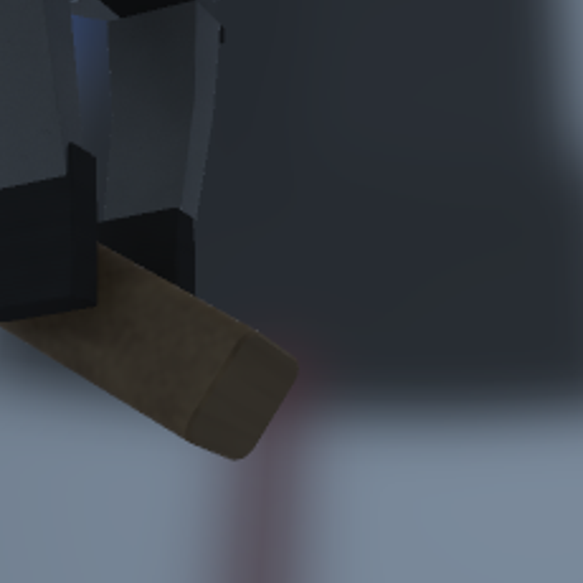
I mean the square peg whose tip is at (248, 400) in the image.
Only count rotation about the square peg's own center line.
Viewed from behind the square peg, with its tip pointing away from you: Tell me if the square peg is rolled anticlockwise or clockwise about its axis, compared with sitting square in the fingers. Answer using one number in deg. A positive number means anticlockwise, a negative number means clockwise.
+5

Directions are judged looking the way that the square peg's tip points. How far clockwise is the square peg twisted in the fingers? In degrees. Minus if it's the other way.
-5

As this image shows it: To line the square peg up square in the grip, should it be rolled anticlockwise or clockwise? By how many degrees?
anticlockwise, 5°
